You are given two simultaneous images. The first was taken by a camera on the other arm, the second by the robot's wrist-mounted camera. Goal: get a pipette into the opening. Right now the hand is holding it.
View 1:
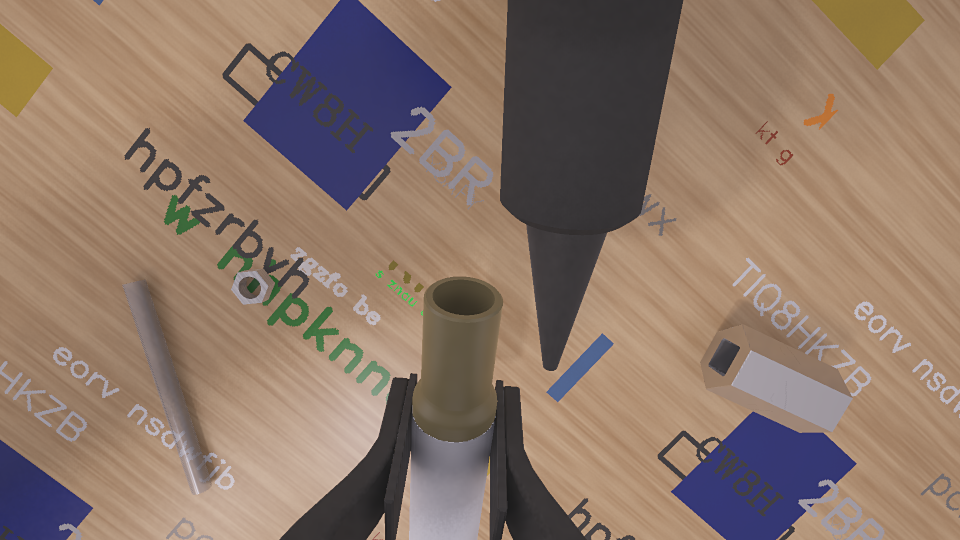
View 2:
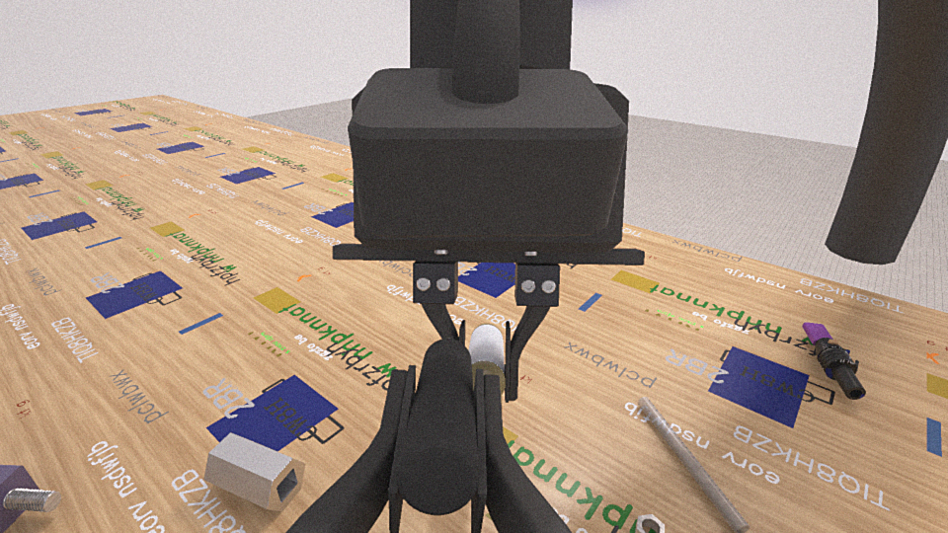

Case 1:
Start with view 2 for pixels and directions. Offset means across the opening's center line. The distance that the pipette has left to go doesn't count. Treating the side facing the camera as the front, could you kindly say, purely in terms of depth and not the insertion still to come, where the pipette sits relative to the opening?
In front of it
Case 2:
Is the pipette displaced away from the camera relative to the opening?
No
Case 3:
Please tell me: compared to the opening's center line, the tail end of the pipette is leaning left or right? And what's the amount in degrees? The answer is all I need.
4° right
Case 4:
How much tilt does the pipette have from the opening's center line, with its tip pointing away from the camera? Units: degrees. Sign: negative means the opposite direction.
0
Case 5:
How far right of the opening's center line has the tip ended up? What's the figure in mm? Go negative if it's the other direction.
-15.2
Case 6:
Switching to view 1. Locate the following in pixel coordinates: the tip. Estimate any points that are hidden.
(550, 366)
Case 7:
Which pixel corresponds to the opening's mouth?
(463, 296)
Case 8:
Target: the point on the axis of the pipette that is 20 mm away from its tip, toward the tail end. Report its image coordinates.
(568, 213)
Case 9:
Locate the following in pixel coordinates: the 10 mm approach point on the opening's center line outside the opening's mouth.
(467, 247)
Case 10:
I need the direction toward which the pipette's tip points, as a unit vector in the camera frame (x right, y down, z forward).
[-0.02, 0.86, 0.50]
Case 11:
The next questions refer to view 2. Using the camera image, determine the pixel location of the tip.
(449, 340)
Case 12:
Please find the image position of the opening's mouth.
(482, 409)
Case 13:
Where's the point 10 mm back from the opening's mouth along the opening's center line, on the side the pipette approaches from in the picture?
(481, 421)
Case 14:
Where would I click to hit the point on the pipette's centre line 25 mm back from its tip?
(447, 365)
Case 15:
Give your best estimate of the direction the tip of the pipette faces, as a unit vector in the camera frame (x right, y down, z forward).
[-0.03, -0.13, 0.99]
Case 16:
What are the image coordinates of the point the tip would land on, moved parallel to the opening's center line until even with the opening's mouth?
(451, 332)
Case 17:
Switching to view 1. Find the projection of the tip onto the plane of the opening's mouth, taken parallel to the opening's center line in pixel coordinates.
(538, 422)
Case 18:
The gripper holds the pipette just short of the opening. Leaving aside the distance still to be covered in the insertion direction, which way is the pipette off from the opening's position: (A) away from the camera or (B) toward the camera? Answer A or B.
B
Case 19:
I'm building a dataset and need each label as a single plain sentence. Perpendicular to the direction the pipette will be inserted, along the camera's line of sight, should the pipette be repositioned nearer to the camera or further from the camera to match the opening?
It should be repositioned further from the camera.
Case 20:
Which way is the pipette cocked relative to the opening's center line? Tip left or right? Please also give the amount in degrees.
4° right
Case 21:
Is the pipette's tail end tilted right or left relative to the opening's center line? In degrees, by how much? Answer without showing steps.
4° left
